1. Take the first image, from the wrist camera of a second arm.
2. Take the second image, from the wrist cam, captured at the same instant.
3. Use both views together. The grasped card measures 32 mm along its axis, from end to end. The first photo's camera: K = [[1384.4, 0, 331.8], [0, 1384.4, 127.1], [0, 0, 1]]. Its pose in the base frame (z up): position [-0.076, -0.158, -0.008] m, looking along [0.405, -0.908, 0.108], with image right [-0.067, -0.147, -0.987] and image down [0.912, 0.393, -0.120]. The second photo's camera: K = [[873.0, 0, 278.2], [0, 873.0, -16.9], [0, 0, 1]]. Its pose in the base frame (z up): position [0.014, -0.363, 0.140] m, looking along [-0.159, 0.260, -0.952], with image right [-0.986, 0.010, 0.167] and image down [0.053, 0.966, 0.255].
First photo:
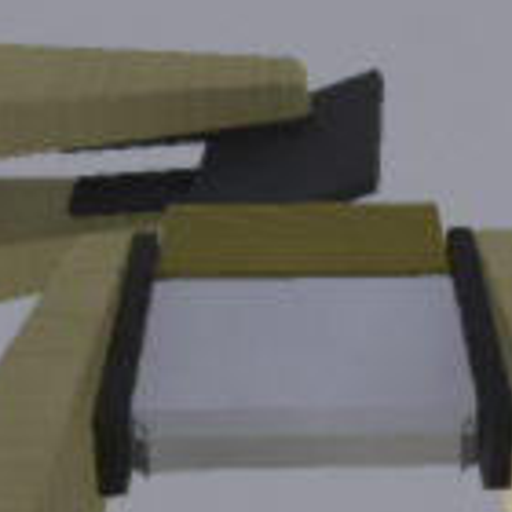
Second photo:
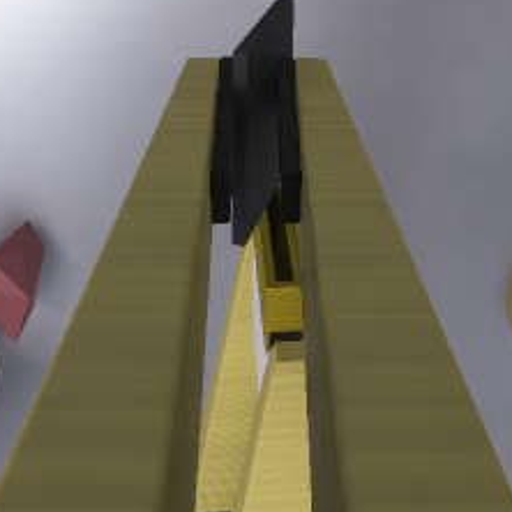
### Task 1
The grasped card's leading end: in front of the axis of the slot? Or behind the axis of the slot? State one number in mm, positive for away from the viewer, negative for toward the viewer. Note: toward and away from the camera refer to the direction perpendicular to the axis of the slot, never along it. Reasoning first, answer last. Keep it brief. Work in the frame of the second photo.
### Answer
The second photo: leading end at [262, 202], slot at [277, 226]
The first photo: leading end at [274, 220], slot at [302, 230]
Let g be the gap along the axis, d the offset away from the second photo's camera, and s the offset to the right in the second photo
s ≈ -2.5 mm
In the second photo it looks 3.7 mm out along the axis: 0.76 g + 0.65 d + 0.01 s = 3.7
In the first photo it looks -3.1 mm across the axis (right is positive): 0.99 d - 0.1 s = -3.1
Solving: g = 7.8 mm, d = -3.4 mm
Answer: -3.4

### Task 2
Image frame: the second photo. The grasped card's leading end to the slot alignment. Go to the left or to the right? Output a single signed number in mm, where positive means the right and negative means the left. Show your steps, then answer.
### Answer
Leading end at [262, 202], slot at [277, 226]
Gap along the axis ≈ 7.8 mm
Pushed straight in, it lands at [262, 239]
Its miss has a component of 15.2 px to the left
Scale that way ≈ 5.97 px/mm
Offset = 15.2 / 5.97 = 2.5 mm
Answer: 2.5

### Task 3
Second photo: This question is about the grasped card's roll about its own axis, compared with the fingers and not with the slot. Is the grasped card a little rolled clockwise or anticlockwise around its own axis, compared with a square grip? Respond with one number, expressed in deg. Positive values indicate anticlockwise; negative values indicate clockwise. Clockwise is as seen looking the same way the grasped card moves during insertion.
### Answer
-18

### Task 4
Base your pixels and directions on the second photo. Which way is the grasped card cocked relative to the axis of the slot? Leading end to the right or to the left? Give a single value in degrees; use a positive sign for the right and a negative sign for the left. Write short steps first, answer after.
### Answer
Leading end at [262, 202]
30 mm back along its center line: [265, 31]
If it were straight, that would be at [265, 38]
The difference has a component of 0.5 px to the right
At about 6.73 px/mm, that's 0.5 / 6.73 = 0.1 mm
Its tail end leans asin(0.1 / 30) = 0° that way
Answer: 0

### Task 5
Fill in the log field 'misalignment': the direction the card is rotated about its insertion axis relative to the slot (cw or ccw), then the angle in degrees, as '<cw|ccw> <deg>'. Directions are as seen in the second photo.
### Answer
cw 22

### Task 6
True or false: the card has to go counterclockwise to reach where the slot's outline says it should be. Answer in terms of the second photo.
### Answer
True.

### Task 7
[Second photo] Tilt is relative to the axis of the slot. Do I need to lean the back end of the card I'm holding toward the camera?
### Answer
Yes.

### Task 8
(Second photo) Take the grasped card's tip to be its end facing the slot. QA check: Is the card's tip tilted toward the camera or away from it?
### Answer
The tip is tilted 4° toward the camera.
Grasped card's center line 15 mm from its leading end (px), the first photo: [285, 160]
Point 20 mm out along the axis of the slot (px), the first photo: [301, 149]
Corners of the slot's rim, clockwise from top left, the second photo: [263, 181], [279, 180], [294, 279], [276, 280]
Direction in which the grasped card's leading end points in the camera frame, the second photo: [-0.02, 0.94, 0.35]
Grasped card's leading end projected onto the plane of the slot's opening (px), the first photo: [273, 254]

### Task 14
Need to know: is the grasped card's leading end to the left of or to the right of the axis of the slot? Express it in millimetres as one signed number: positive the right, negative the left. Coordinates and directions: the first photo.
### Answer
-3.0
